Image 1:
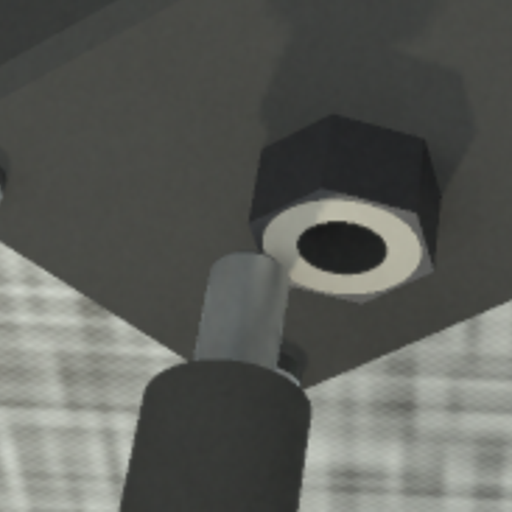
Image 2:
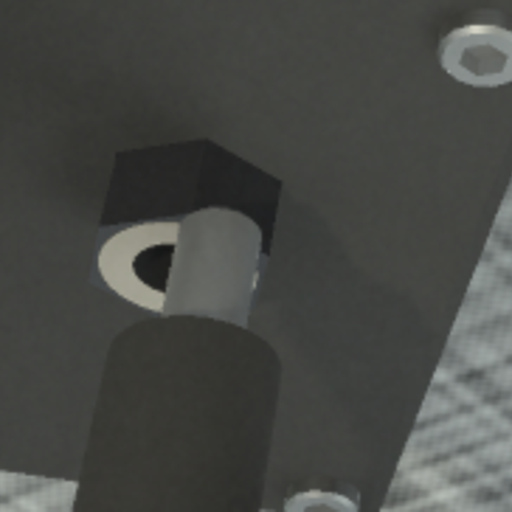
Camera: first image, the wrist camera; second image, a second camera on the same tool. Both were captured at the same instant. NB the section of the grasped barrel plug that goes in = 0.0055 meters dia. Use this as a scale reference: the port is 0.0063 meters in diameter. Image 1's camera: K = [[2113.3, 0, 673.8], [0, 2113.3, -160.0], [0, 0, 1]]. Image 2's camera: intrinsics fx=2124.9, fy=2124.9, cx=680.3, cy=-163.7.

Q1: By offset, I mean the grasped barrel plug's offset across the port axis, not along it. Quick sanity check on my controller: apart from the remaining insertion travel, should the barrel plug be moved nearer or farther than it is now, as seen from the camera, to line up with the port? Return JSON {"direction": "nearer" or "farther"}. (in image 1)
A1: {"direction": "nearer"}
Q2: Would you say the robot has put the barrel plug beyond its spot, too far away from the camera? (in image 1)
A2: Yes
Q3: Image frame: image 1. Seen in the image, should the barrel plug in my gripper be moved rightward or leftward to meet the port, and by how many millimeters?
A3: Rightward, 5.9 mm
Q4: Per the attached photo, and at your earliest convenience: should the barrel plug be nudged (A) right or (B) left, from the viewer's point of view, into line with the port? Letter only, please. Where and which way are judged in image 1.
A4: A
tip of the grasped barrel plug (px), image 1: (252, 266)
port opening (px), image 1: (342, 247)
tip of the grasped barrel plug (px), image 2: (222, 223)
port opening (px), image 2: (178, 269)
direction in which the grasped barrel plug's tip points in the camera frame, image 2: [0.00, -0.69, 0.73]
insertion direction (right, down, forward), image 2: [0.00, -0.69, 0.73]
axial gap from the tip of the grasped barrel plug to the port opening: 0.0001 m
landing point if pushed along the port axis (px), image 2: (222, 221)
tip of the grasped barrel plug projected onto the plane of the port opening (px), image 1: (252, 264)
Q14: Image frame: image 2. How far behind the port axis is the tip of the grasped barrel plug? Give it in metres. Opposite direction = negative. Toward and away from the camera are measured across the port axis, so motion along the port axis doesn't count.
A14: -0.0063
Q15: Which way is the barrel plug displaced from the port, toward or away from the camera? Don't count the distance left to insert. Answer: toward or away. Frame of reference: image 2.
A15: toward
